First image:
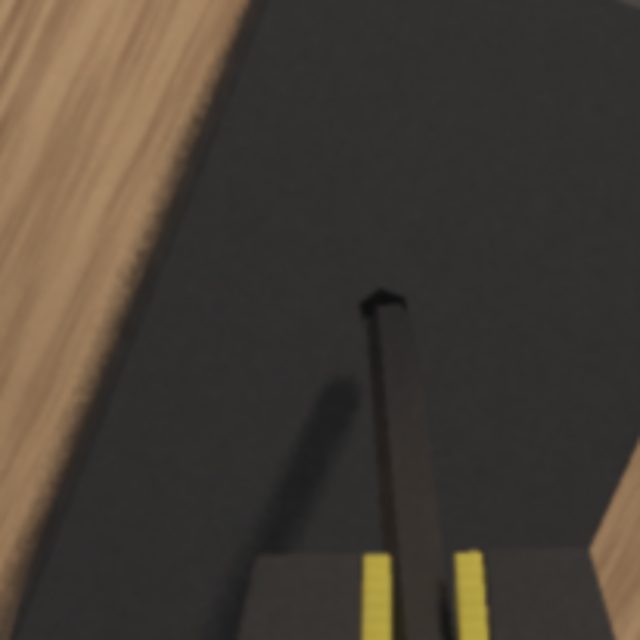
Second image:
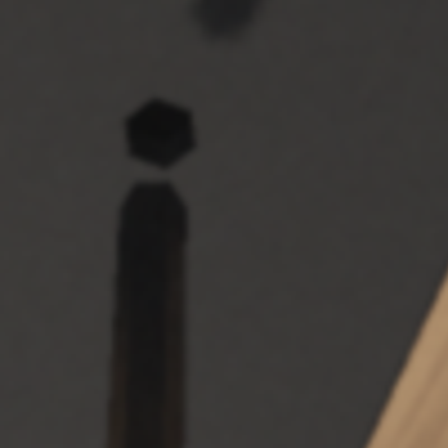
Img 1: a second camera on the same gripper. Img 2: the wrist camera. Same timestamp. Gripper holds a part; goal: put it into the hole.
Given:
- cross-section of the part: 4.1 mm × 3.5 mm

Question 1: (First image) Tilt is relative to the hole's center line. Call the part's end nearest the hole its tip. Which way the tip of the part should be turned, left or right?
It should be turned to the right.
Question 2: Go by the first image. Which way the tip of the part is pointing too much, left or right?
It points too much to the left.
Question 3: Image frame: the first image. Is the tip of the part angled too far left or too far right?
Too far left
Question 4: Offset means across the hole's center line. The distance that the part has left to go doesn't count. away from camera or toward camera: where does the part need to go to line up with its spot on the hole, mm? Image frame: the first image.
away from camera, 1.8 mm
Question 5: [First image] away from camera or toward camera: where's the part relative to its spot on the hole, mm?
toward camera, 1.8 mm
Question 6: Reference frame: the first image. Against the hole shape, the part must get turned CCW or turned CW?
CW
